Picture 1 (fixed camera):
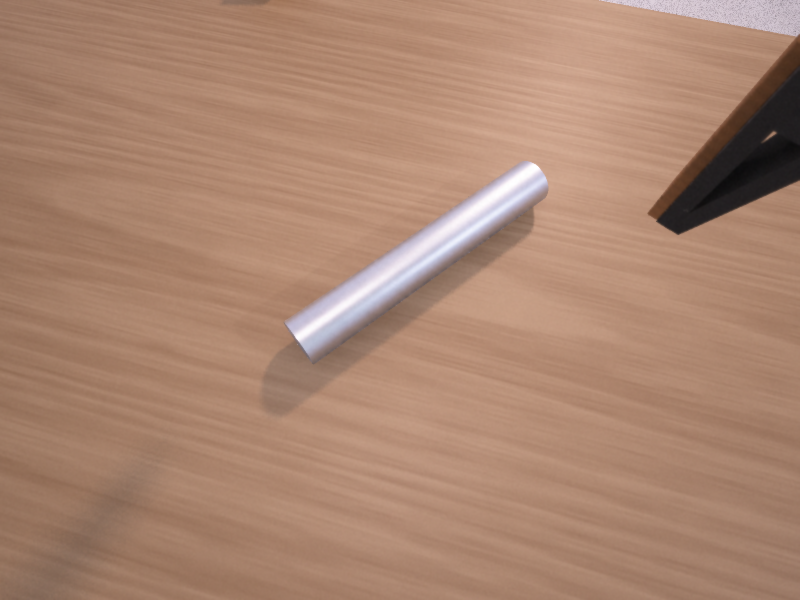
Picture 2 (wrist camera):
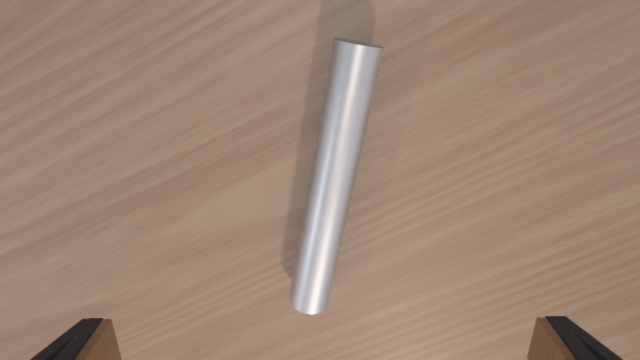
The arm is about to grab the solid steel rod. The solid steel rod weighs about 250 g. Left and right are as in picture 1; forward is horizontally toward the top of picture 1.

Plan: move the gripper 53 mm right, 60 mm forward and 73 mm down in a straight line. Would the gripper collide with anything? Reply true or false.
false
